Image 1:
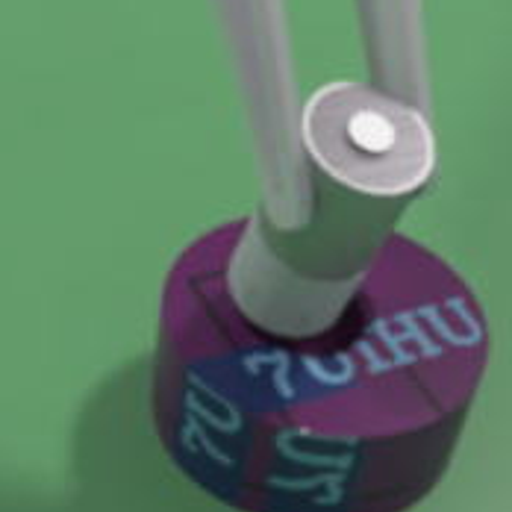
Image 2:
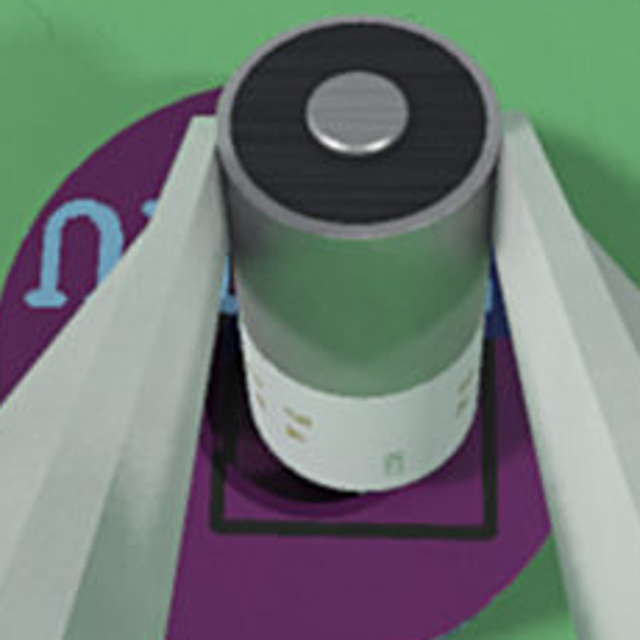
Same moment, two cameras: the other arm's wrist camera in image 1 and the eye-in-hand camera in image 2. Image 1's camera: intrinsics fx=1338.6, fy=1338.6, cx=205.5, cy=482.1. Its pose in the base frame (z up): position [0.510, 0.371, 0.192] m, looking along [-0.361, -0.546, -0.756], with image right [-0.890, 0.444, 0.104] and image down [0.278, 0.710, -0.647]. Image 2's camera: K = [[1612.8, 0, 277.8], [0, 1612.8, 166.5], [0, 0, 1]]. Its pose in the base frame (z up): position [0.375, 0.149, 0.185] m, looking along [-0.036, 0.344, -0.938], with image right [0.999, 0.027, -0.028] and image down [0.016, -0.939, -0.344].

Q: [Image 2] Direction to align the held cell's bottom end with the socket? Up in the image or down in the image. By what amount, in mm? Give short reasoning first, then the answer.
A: Tip at (363, 388), socket at (316, 385)
Gap along the axis ≈ 6.7 mm
Pushed straight in, it lands at (362, 400)
Its miss has a component of 15.4 px down in the image
Scale that way ≈ 8.27 px/mm
Offset = 15.4 / 8.27 = 1.9 mm
Answer: 1.9 mm up

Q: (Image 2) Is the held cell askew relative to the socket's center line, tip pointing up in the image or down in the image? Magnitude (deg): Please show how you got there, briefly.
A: Tip at (363, 388)
50 mm back along its center line: (357, 118)
If it were straight, that would be at (375, 263)
The difference has a component of 153.4 px up in the image
At about 10.69 px/mm, that's 153.4 / 10.69 = 14.3 mm
Its top leans asin(14.3 / 50) = 17° that way, so its tip points down in the image
Answer: 17° down

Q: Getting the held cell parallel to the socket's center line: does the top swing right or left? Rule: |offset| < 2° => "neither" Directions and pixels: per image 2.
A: neither
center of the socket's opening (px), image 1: (306, 308)
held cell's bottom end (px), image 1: (285, 285)
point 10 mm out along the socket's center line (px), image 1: (313, 273)
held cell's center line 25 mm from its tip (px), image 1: (324, 216)
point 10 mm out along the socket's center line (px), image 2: (316, 366)
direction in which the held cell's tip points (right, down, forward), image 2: [0.05, 0.60, 0.80]
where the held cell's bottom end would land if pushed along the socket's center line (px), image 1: (281, 308)

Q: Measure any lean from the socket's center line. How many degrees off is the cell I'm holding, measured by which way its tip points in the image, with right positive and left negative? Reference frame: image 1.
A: -11°

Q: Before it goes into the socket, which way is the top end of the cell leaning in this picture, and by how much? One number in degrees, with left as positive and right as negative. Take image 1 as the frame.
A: -11°
